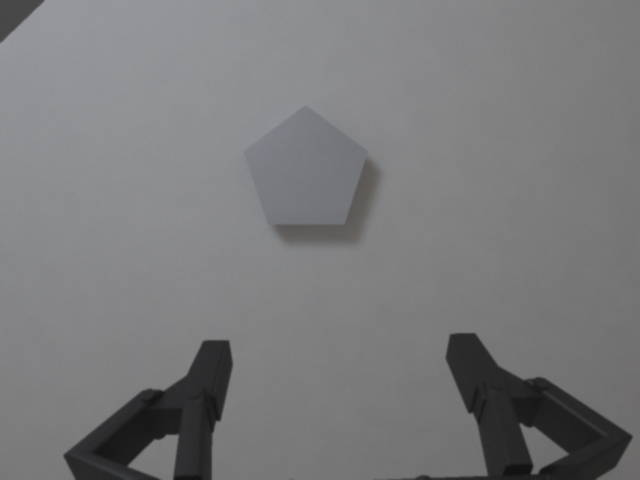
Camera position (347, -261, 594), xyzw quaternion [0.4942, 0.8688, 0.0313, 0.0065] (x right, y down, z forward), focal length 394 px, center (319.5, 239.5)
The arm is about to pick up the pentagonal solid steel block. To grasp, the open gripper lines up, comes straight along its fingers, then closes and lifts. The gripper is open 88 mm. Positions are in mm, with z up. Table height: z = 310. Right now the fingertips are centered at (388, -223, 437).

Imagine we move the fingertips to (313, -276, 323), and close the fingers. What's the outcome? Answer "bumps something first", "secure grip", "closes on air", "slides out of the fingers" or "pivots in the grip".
bumps something first

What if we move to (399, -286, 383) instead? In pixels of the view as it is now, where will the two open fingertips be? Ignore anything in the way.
(140, 276) and (305, 272)

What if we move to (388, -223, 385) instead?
(251, 318) and (414, 314)

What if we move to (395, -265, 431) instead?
(139, 312) and (350, 307)

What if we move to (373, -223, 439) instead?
(250, 323) and (468, 317)

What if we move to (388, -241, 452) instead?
(181, 343) and (422, 336)

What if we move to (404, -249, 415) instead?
(173, 337) and (365, 332)

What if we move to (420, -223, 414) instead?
(206, 393) and (395, 387)
